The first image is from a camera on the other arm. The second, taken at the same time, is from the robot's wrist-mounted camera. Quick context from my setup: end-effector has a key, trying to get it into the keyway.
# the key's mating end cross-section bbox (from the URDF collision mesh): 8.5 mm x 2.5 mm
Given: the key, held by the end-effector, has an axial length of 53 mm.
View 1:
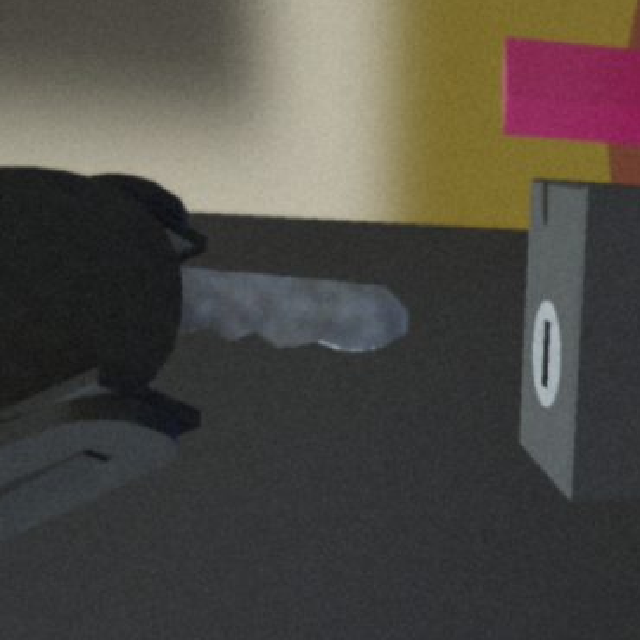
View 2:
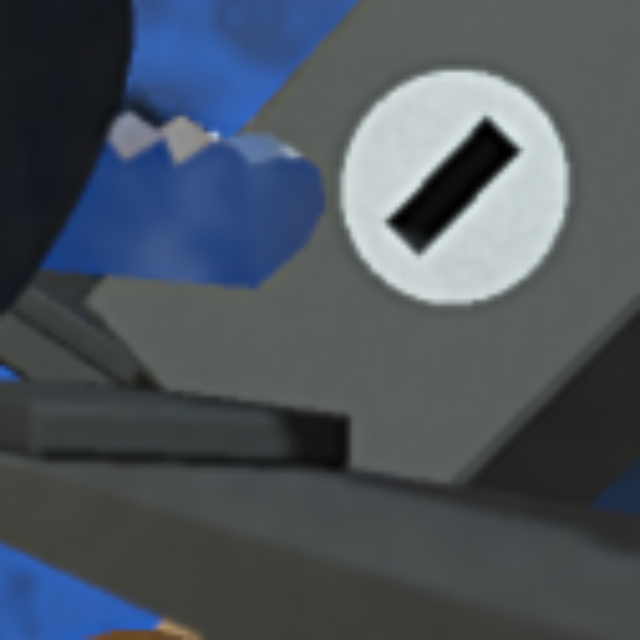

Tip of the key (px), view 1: (405, 322)
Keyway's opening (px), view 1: (546, 354)
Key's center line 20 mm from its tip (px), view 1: (236, 309)
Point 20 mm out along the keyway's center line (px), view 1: (395, 353)
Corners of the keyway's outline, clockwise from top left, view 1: (544, 318), (551, 322), (547, 389), (541, 384)
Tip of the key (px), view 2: (299, 215)
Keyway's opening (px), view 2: (452, 187)
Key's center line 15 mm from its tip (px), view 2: (165, 197)
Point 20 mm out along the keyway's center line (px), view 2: (344, 164)
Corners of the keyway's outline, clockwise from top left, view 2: (486, 114), (522, 151), (419, 258), (384, 222)
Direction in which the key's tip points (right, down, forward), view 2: [0.57, 0.04, 0.82]
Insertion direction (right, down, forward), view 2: [0.46, 0.03, 0.89]
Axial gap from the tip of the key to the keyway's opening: 18.8 mm
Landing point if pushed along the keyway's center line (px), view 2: (405, 231)
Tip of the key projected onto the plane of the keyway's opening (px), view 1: (548, 324)
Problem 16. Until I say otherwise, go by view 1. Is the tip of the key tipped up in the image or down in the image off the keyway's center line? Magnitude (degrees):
4 degrees down
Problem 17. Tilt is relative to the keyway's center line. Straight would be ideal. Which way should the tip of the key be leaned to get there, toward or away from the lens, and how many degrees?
Toward the lens, 7°
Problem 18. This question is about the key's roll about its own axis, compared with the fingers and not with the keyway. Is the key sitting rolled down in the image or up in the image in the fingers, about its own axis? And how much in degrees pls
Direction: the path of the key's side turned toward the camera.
28 degrees down
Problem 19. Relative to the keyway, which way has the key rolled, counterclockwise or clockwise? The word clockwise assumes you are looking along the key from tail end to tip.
Counterclockwise
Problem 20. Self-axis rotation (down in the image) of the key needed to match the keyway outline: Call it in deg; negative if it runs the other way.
+14
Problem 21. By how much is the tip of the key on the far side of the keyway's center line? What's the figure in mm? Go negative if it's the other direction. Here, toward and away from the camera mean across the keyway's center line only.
-1.0
